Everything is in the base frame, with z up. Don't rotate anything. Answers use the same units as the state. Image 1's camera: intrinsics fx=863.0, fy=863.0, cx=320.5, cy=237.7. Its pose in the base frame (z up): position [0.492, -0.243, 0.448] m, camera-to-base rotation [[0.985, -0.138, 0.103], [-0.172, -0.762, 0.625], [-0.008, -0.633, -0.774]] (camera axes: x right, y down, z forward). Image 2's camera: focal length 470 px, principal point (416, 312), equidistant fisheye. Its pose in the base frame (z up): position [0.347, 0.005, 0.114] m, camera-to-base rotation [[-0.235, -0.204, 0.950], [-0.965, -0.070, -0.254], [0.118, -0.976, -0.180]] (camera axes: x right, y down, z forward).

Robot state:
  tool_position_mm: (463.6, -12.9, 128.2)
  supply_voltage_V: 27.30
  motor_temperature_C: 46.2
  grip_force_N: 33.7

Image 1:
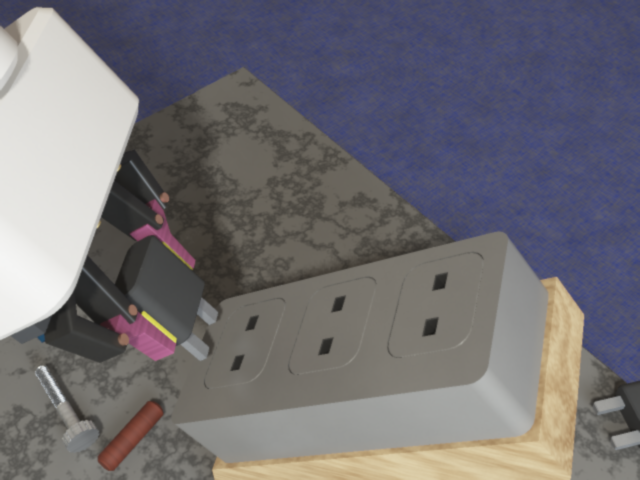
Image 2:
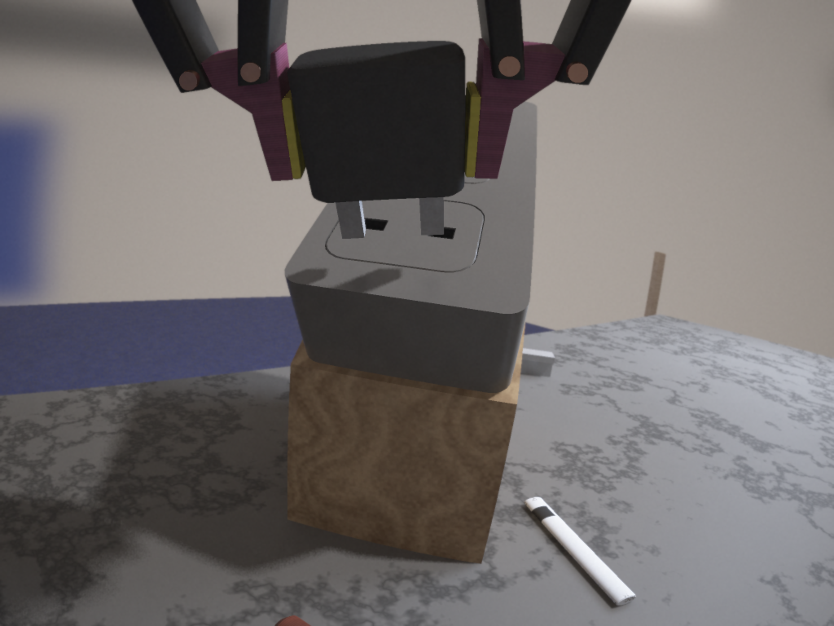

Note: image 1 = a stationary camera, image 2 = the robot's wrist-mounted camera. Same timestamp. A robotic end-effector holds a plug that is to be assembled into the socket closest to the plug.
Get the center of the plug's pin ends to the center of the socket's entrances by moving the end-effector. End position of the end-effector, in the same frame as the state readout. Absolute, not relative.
(479.0, -20.1, 130.0)
